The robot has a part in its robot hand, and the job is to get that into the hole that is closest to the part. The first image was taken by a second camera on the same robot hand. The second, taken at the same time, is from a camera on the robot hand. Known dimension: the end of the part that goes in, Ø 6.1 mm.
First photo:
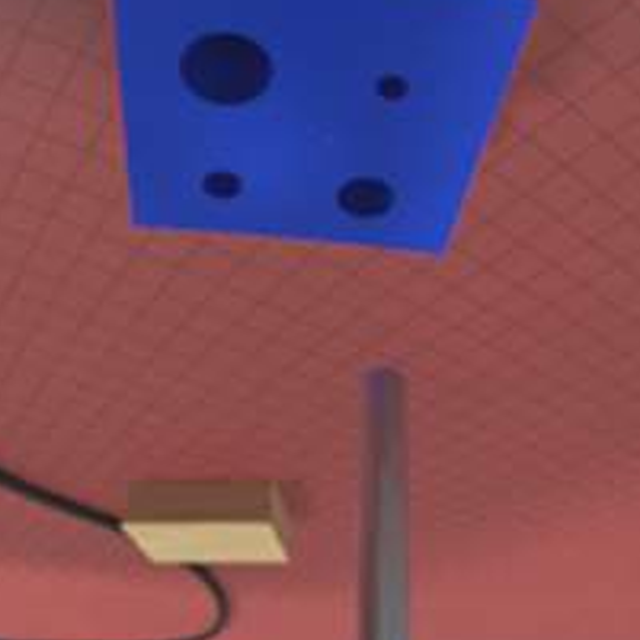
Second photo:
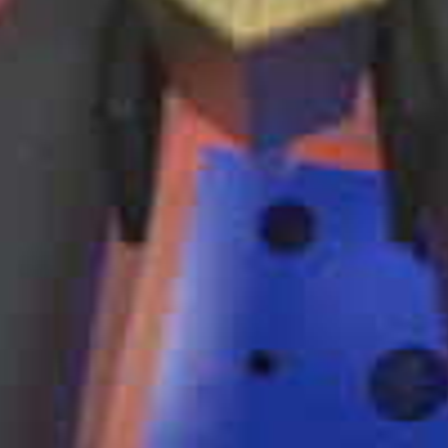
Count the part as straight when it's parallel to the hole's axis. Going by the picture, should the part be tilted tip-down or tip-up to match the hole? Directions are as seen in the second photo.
tip-up

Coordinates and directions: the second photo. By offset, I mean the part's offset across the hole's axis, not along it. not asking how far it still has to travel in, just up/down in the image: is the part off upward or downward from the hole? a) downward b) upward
b

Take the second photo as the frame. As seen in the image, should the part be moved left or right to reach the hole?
Right

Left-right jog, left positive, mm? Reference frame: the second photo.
-2.4 mm

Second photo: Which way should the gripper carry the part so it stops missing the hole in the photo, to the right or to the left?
It should carry it to the right.
